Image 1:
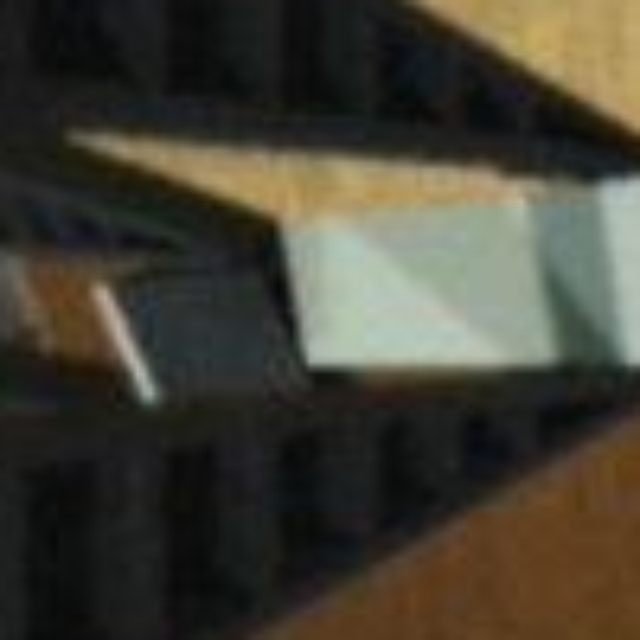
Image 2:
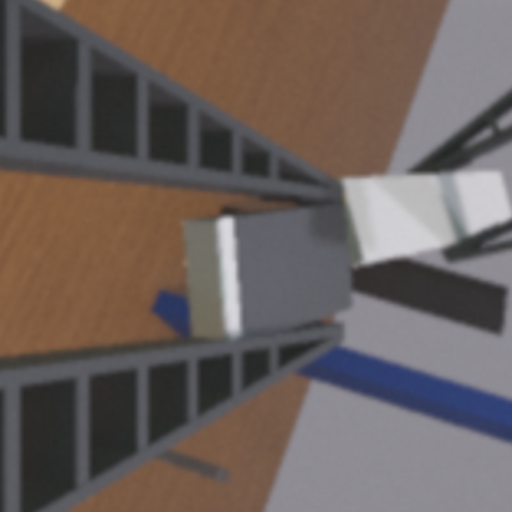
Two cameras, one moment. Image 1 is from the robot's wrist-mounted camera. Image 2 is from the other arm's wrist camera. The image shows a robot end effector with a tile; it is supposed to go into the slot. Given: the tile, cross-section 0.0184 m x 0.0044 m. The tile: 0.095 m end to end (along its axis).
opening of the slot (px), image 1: [309, 334]
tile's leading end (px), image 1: [308, 288]
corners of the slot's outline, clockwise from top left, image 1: [265, 275], [295, 259], [352, 390], [323, 408]
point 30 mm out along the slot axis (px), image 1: [450, 325]
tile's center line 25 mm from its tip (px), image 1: [426, 282]
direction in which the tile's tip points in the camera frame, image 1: [-0.72, 0.05, 0.70]
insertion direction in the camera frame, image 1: [-0.72, 0.07, 0.69]
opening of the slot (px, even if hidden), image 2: [333, 255]
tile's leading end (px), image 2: [345, 223]
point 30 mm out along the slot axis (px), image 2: [396, 240]
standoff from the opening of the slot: 5 mm
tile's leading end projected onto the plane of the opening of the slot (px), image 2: [333, 225]
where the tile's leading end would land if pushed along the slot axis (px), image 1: [287, 290]
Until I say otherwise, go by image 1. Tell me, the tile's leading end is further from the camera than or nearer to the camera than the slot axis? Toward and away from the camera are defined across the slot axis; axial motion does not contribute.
nearer
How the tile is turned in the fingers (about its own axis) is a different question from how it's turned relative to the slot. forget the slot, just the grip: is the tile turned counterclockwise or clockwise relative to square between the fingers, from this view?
counterclockwise
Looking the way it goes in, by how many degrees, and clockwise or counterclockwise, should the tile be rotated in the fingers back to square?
It should be rotated 11° clockwise back to square.
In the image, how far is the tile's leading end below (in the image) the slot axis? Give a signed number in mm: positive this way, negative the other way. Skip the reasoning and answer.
-6
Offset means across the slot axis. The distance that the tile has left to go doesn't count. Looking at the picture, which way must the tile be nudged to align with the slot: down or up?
Down
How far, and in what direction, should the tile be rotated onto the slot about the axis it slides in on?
14 degrees counterclockwise
